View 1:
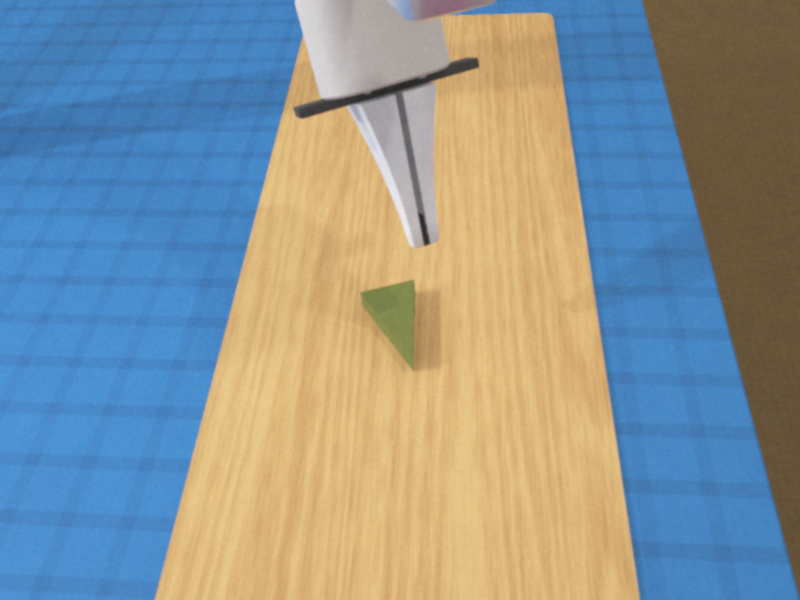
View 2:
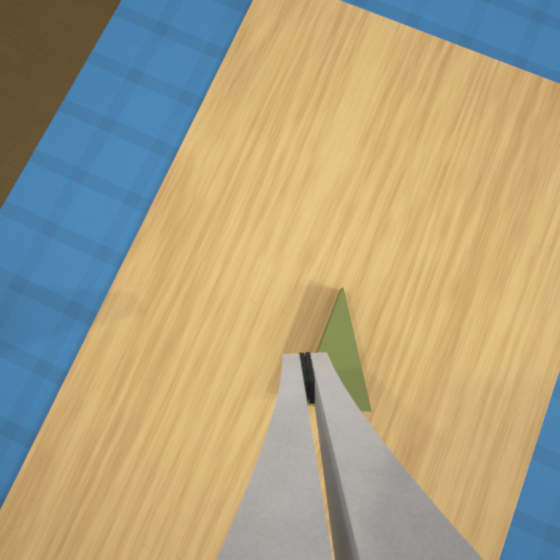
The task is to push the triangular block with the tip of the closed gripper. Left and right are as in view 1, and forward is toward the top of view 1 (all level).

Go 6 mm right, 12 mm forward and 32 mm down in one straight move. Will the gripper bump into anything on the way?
No
